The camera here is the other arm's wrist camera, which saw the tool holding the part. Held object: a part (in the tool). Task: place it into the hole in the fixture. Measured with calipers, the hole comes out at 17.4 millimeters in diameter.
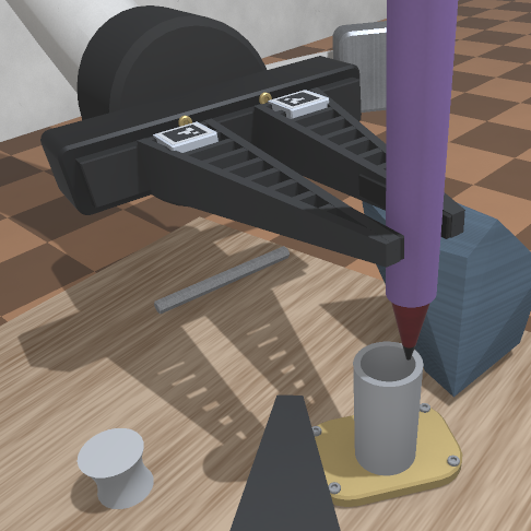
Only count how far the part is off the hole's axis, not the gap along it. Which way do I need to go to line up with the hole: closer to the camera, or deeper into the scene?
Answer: Closer to the camera.

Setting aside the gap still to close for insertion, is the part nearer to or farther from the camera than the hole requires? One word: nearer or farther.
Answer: farther

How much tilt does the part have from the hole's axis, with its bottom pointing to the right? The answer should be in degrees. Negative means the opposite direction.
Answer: 1

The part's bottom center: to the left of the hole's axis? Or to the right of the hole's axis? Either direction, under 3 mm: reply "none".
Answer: right

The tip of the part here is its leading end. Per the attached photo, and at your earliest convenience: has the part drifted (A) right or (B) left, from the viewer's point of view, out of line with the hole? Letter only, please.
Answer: A

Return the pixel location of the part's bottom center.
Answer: [408, 358]

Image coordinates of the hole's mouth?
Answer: [387, 363]

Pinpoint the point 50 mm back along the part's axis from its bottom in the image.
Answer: [414, 213]

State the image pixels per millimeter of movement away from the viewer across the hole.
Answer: 2.1

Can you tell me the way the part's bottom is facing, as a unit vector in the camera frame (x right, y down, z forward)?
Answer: [0.08, 0.74, 0.67]

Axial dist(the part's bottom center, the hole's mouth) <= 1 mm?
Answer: yes

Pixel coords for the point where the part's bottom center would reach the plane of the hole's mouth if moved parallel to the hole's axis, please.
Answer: [408, 359]

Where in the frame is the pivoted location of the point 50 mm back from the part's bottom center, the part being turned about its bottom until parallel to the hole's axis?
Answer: [417, 212]

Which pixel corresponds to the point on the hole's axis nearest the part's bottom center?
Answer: [387, 362]
